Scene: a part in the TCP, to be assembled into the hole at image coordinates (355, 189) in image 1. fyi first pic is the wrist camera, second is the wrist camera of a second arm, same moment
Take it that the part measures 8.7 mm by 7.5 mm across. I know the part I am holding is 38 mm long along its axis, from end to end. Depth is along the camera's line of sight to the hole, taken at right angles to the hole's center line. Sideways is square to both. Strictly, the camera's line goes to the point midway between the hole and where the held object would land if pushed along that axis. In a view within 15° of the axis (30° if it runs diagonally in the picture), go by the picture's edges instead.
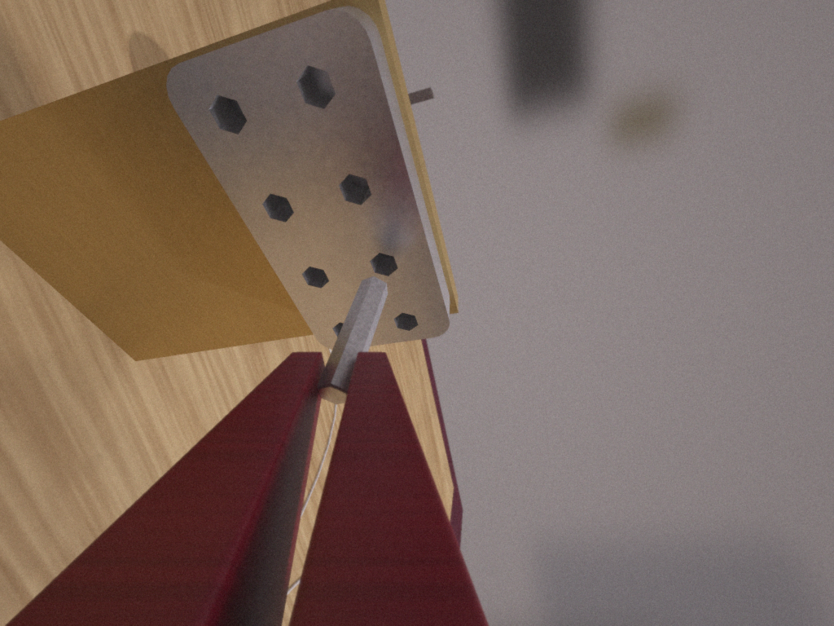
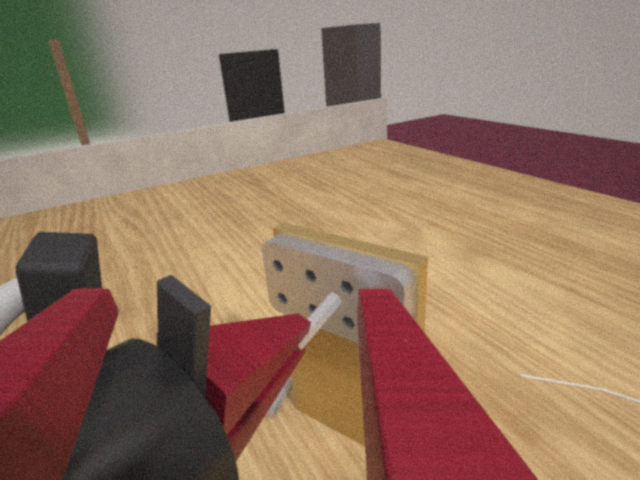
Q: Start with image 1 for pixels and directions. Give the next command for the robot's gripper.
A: Tilt the part's rear end 4 deg to the right and 6 deg toward the viewer, pivoting on its tip. Twist it 15 deg anticlockwise, as seen from its rear end. Move the part 13.9 mm to the left and 21.3 mm toward the viewer. Then guide it straight in.
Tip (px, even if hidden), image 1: (375, 286)
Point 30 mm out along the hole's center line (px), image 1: (328, 248)
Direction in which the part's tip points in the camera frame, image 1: [0.17, -0.71, 0.69]
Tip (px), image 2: (335, 298)
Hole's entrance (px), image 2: (310, 275)
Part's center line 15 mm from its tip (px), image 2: (320, 315)
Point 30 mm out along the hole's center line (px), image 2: (276, 300)
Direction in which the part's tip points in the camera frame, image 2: [0.54, -0.51, 0.67]
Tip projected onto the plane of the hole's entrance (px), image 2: (346, 289)
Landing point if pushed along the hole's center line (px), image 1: (380, 265)
